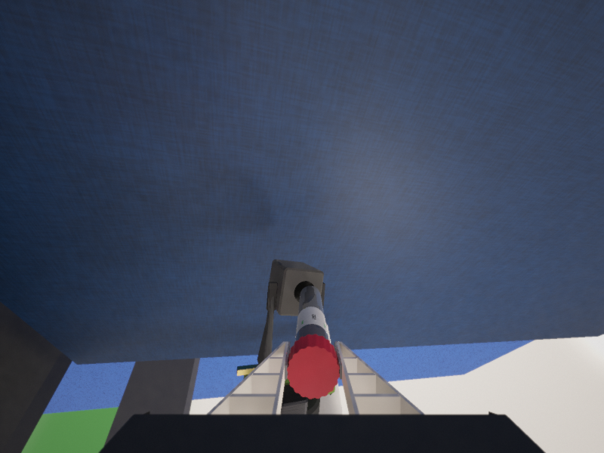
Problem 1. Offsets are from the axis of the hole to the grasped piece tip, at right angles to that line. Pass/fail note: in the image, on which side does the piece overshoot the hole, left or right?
Right
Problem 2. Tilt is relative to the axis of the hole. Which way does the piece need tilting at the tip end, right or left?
Left
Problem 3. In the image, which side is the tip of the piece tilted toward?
Right
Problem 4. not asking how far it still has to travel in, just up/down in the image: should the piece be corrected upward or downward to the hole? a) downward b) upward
b
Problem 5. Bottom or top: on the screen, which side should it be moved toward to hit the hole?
top
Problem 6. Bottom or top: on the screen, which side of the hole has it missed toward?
bottom
